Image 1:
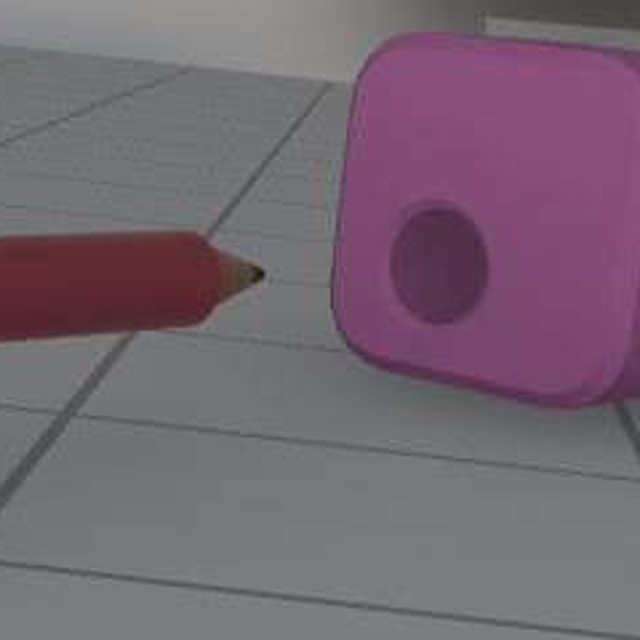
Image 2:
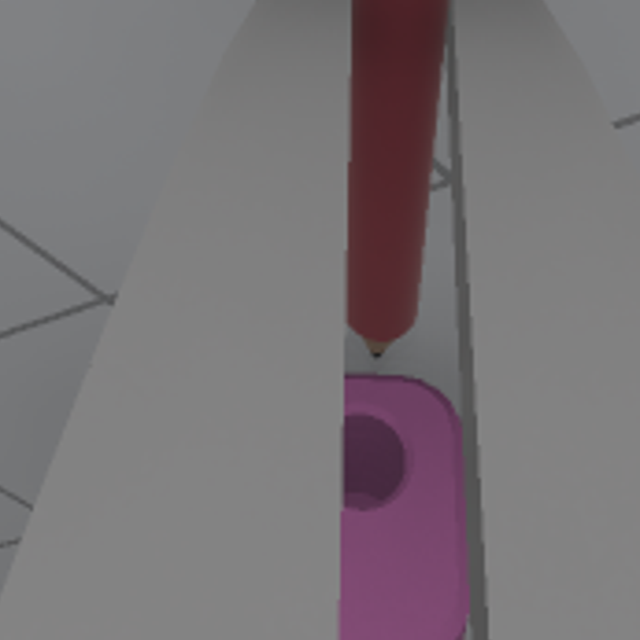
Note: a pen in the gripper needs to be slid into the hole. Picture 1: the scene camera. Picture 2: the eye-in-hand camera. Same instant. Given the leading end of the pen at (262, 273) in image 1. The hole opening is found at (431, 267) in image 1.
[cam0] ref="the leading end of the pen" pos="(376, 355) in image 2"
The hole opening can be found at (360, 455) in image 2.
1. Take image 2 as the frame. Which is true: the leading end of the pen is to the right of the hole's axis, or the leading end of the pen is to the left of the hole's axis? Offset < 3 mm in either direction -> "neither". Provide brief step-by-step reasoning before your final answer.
Leading end at (376, 355), hole at (360, 455)
Gap along the axis ≈ 29.4 mm
Pushed straight in, it lands at (369, 456)
Its miss has a component of 8.6 px right
Scale that way ≈ 6.92 px/mm
Offset = 8.6 / 6.92 = 1.2 mm
Final answer: neither
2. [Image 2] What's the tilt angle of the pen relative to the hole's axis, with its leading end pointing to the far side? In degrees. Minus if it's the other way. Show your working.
If it were straight, the pen would be seen about 28° from end-on
It's seen about 28° from end-on
Its rear end leans 28 - 28 = 0°
Final answer: 0
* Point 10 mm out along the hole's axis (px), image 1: (380, 270)
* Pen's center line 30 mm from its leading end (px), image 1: (63, 285)
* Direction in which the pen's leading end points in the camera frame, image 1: [0.63, -0.13, 0.77]
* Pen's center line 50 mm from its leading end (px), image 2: (391, 125)
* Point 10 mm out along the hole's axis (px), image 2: (362, 422)
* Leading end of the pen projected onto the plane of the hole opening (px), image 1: (422, 264)
